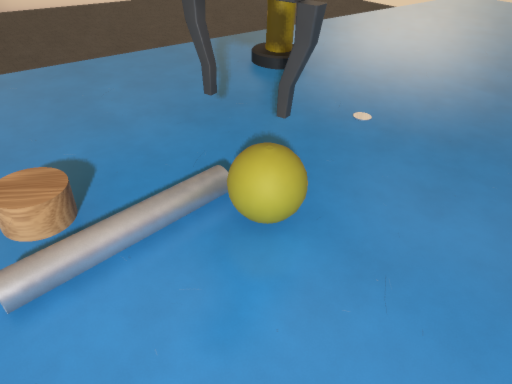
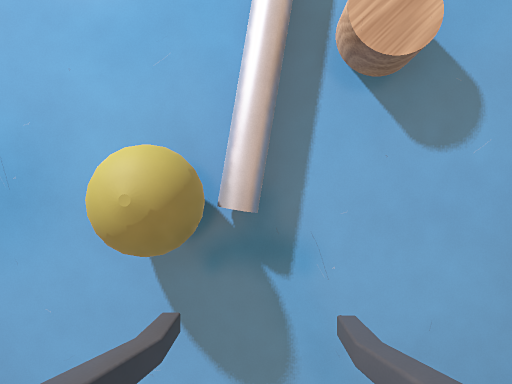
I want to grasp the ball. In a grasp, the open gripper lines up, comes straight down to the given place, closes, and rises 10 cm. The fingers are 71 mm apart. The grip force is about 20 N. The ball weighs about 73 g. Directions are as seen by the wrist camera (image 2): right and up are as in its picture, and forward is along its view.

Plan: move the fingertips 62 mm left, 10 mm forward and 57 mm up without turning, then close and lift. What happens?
It slips out of the fingers as they lift.

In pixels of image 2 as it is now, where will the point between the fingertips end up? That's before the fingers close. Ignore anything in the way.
(130, 198)
